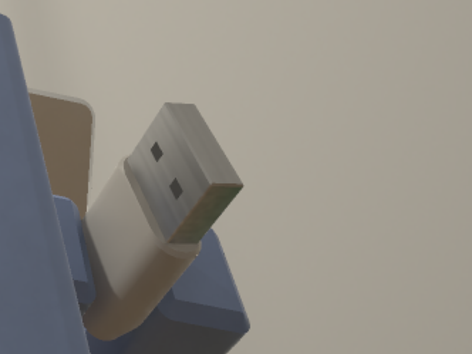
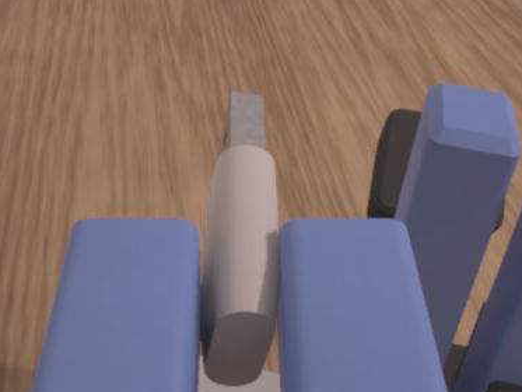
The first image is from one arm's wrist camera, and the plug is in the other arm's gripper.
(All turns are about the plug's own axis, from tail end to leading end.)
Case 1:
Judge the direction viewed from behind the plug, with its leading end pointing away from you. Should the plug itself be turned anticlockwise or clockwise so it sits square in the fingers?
Anticlockwise
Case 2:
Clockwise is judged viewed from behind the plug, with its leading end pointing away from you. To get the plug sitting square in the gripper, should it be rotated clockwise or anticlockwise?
Anticlockwise
